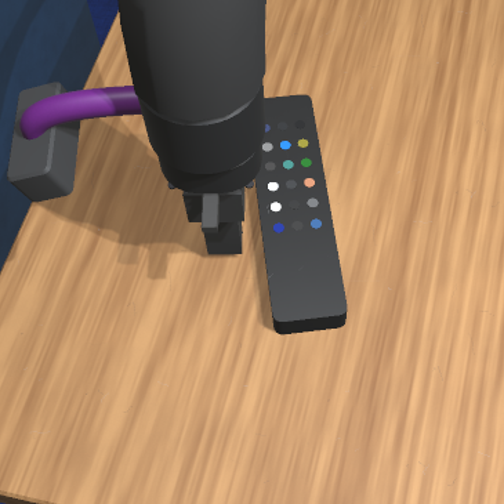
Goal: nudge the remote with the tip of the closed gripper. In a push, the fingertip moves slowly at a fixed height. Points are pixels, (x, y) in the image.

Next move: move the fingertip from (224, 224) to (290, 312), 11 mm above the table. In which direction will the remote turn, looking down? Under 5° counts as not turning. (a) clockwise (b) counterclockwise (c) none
b
